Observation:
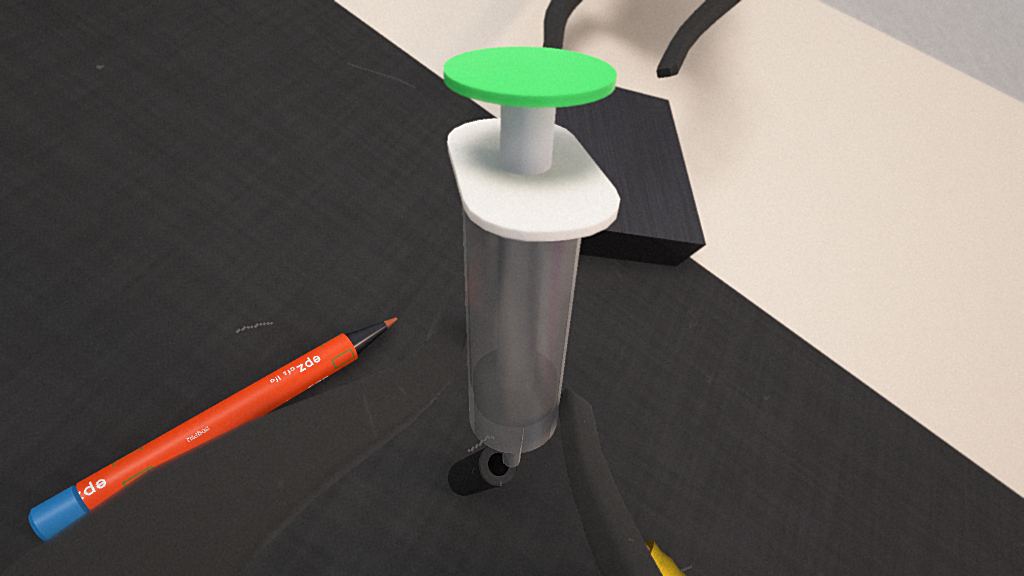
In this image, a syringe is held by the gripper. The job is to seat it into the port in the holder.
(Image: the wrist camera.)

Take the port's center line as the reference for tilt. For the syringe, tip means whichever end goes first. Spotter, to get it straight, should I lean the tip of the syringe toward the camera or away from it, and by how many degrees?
Toward the camera, 7°
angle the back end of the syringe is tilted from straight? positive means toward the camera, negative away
+7°
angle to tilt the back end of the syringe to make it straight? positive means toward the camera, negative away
-7°
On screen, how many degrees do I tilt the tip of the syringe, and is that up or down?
31°, up
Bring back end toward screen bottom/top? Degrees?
Toward screen bottom, 31°
